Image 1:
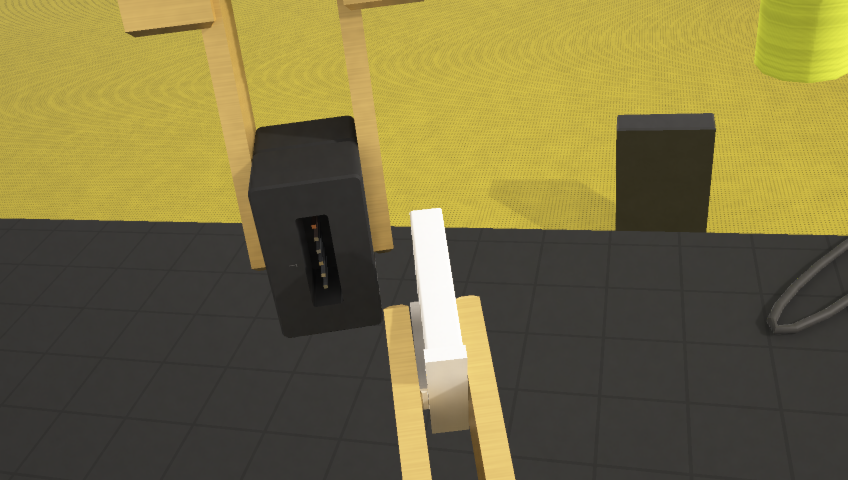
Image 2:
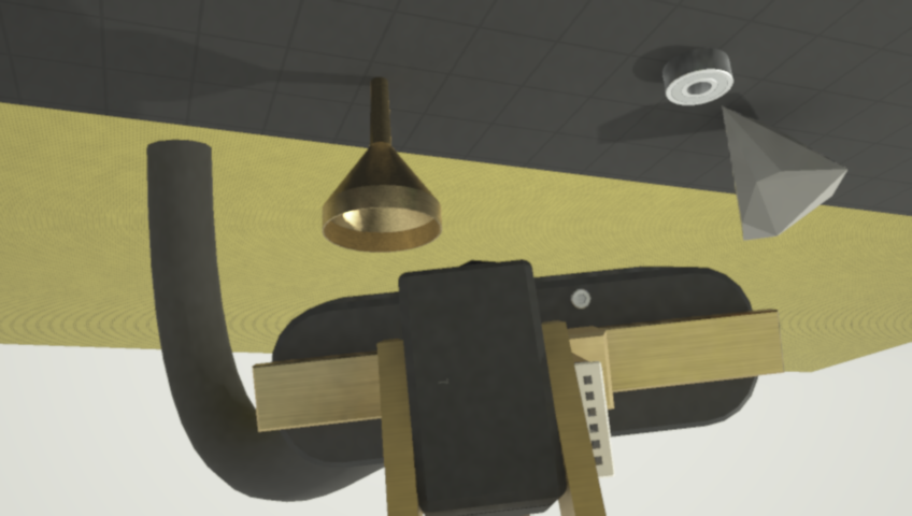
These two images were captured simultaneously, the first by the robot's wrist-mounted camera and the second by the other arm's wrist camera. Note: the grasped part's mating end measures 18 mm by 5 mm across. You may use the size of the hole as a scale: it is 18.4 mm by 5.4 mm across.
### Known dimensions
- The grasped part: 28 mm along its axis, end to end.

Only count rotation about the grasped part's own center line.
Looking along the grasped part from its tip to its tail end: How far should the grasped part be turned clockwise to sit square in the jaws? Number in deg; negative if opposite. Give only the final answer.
0.0

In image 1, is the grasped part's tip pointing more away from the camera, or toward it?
away
